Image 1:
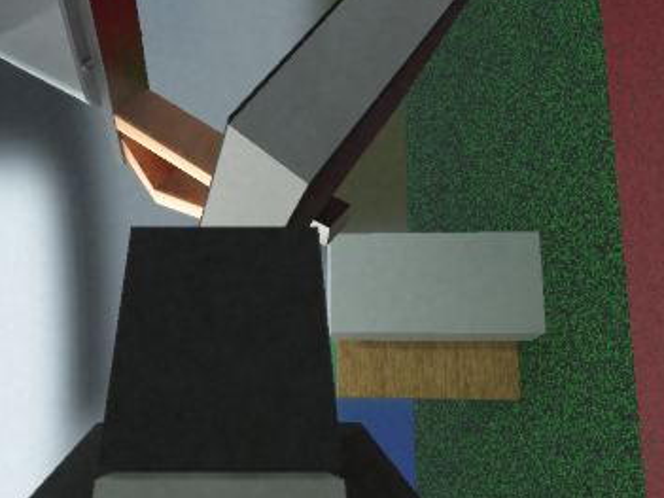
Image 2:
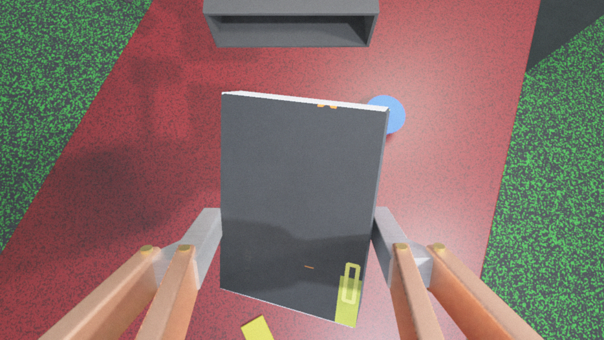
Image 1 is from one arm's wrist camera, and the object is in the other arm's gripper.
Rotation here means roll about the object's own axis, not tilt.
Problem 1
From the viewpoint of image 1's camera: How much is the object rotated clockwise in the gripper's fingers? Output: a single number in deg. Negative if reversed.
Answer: 18
